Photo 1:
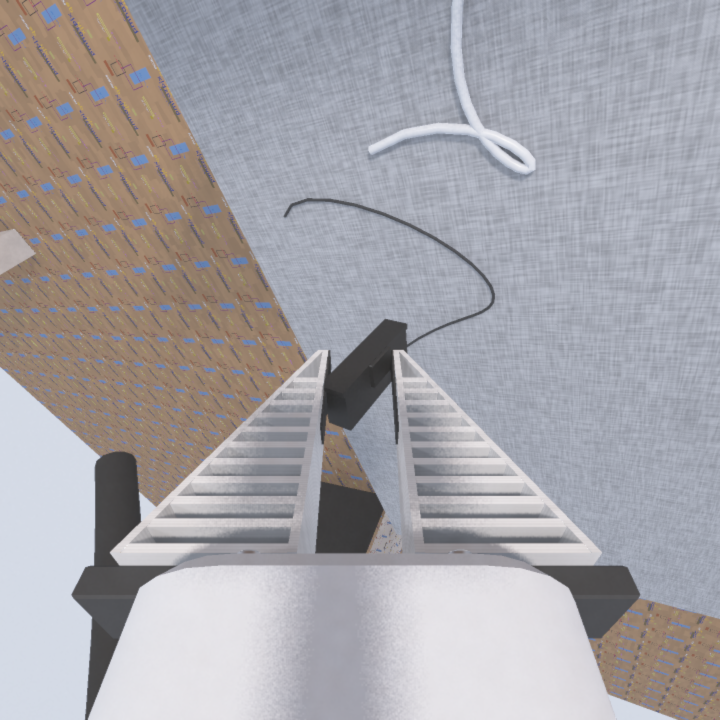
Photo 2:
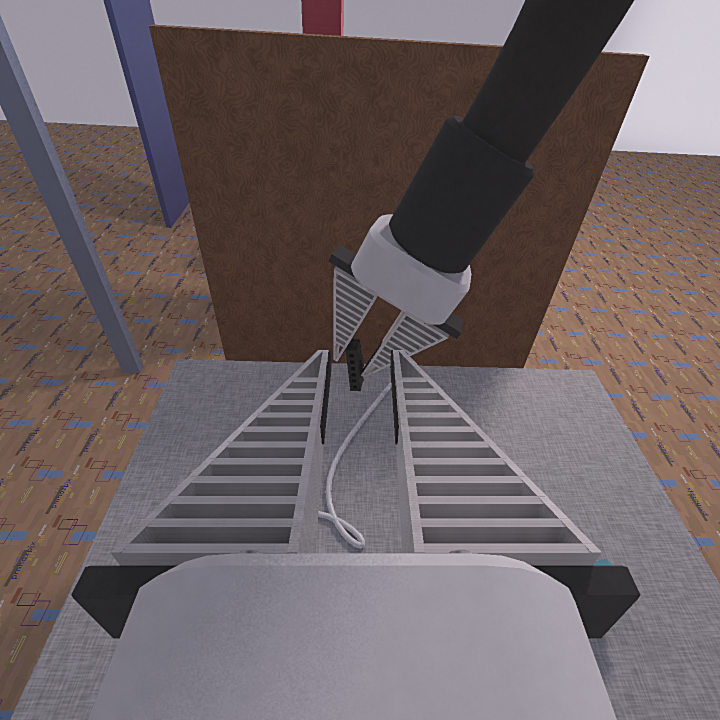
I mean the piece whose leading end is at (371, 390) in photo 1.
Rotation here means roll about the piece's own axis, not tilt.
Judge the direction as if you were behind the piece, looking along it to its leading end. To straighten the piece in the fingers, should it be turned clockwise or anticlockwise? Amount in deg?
31 deg anticlockwise
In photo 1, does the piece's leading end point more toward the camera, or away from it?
Away
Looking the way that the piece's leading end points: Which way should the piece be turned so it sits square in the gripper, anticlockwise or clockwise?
Anticlockwise
